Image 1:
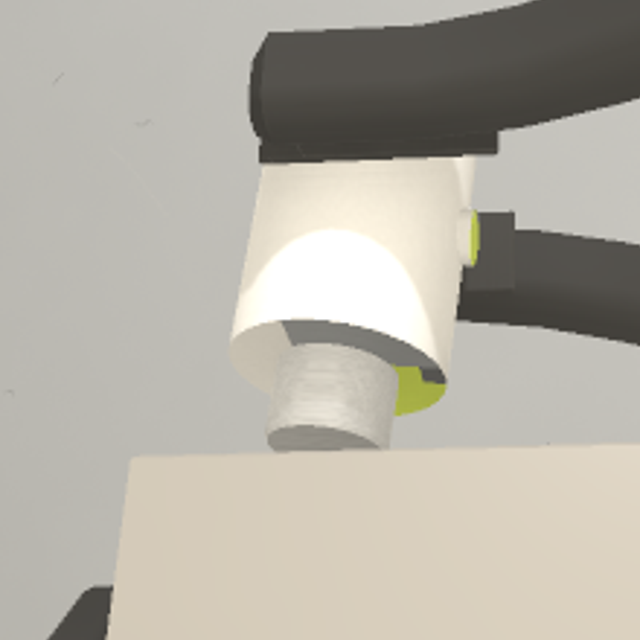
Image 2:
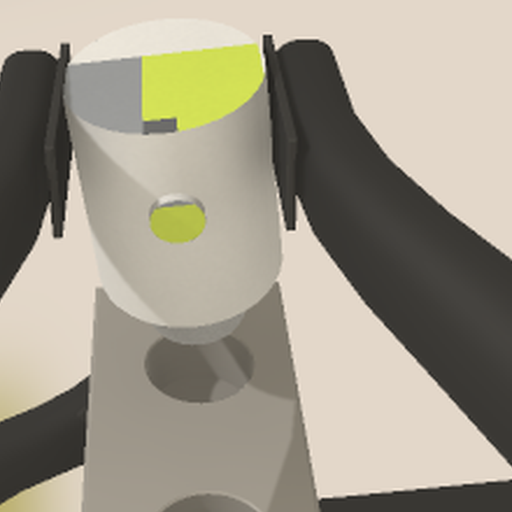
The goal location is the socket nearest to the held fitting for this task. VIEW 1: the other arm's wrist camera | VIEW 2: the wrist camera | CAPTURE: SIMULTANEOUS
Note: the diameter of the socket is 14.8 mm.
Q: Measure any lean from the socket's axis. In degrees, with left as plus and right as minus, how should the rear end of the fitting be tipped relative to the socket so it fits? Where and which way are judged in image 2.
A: -5°
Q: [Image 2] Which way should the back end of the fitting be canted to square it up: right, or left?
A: It should be canted right.
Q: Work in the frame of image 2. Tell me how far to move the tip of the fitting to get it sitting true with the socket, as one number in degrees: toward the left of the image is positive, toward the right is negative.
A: 5°
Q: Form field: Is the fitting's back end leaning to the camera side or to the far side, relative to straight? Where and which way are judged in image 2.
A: The back end leans 6° to the camera side.
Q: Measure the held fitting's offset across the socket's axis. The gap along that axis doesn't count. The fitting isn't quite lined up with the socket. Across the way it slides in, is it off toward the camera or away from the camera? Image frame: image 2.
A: away
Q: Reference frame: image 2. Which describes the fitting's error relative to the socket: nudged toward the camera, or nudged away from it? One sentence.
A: It's nudged away from the camera.
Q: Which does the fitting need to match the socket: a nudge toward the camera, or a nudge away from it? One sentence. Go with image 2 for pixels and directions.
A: It needs a nudge toward the camera.
